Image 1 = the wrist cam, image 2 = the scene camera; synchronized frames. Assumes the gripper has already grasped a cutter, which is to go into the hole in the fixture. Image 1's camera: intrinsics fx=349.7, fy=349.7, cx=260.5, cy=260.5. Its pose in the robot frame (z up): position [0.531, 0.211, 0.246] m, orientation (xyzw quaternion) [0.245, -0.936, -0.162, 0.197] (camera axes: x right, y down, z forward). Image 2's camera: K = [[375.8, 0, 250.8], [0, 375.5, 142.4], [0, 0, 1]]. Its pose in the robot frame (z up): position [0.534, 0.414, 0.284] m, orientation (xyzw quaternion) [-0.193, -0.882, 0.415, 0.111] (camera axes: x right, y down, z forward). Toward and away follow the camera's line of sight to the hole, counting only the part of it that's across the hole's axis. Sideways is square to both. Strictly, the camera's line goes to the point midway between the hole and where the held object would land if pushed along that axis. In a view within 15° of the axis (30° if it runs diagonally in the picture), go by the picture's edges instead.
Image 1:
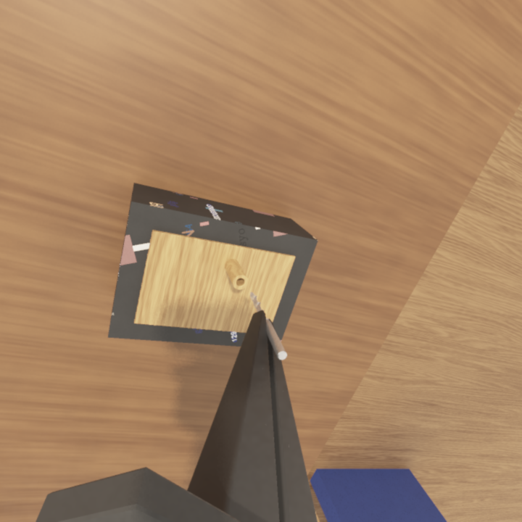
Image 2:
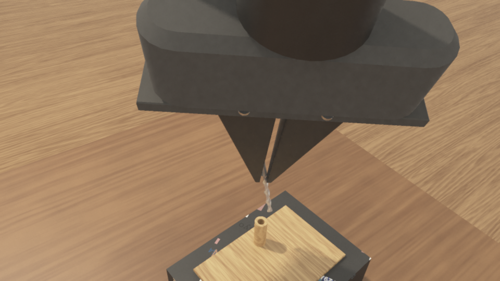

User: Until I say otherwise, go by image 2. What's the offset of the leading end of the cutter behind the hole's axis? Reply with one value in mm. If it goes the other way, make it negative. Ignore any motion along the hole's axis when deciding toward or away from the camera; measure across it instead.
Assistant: 2.5
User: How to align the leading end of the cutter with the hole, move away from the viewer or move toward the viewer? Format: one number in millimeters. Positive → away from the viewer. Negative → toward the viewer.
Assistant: -2.5
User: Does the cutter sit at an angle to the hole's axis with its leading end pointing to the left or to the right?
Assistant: right
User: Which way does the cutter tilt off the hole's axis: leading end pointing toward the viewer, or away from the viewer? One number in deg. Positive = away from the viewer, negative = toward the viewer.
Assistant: 1
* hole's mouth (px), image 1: (240, 282)
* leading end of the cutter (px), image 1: (252, 294)
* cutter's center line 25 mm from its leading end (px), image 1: (261, 313)
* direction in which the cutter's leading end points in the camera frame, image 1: [-0.20, -0.28, 0.94]
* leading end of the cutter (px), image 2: (269, 211)
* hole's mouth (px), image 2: (261, 221)
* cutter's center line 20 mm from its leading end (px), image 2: (266, 191)
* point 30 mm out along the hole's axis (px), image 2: (263, 191)
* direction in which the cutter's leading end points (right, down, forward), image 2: [0.13, 0.77, 0.63]
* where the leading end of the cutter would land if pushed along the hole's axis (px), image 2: (268, 219)
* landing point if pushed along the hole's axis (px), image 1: (248, 287)
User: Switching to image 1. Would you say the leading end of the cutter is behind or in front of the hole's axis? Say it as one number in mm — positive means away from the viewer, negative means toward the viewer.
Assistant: 5.2
